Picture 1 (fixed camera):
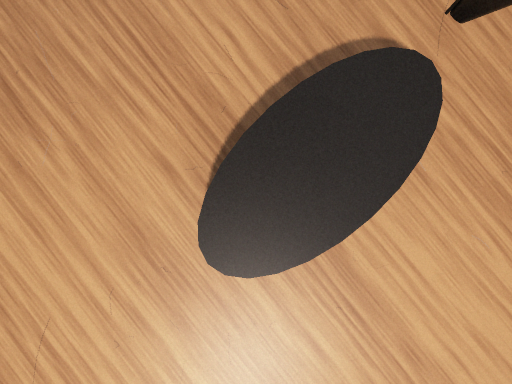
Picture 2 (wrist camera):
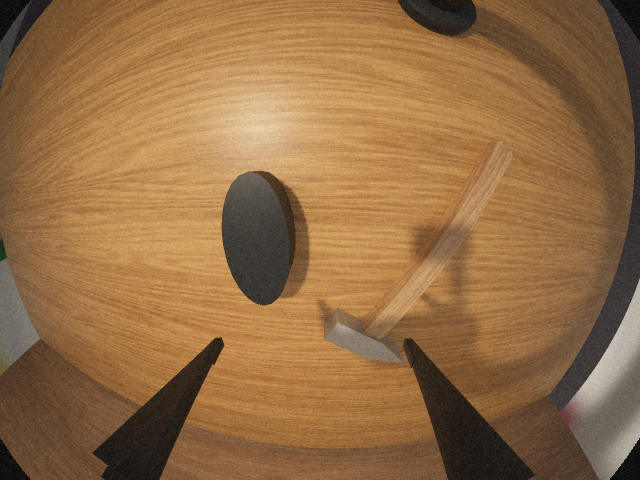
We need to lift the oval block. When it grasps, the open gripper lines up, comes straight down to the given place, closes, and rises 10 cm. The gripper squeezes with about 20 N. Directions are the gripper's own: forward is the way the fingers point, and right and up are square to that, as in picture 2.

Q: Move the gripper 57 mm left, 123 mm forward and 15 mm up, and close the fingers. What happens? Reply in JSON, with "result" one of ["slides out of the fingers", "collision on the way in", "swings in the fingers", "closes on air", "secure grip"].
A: {"result": "secure grip"}

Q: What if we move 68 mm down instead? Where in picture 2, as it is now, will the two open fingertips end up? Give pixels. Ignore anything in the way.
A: (250, 409) and (385, 411)

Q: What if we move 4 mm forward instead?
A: (225, 337) and (402, 337)
